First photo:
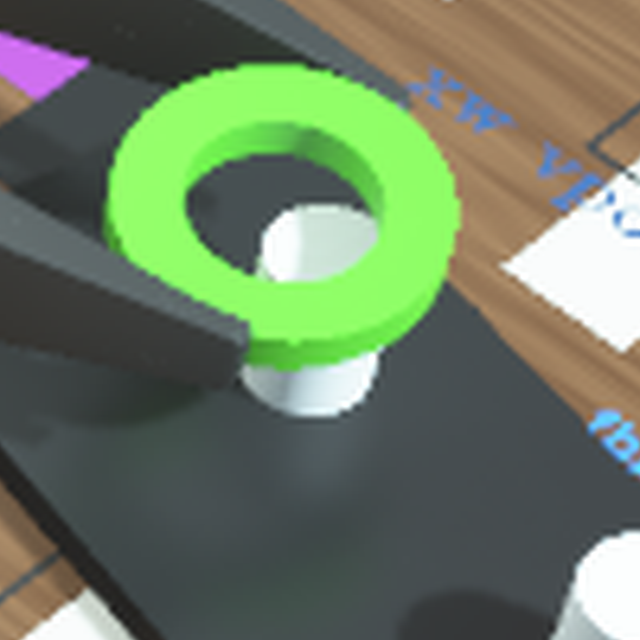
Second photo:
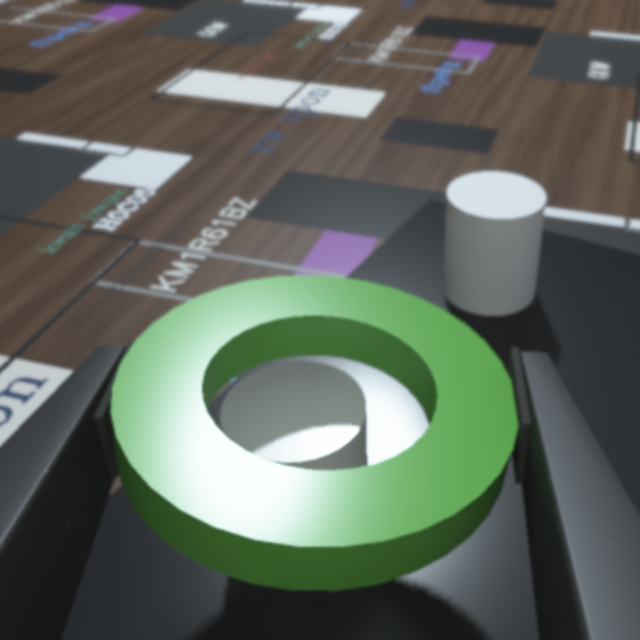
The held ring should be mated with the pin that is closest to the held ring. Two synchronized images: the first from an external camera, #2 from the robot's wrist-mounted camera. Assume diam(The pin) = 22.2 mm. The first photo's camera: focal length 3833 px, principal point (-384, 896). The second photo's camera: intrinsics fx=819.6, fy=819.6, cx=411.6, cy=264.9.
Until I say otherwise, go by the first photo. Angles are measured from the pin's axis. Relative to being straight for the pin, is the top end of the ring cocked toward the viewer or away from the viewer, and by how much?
Toward the viewer, 6°
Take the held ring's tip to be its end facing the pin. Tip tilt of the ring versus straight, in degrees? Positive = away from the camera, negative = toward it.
+6°
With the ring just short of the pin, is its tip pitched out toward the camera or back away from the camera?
Back away from the camera
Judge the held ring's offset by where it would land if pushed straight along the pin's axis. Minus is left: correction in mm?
9.5 mm
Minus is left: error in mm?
-9.5 mm
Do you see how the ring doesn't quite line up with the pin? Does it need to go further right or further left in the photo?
It needs to go further right.
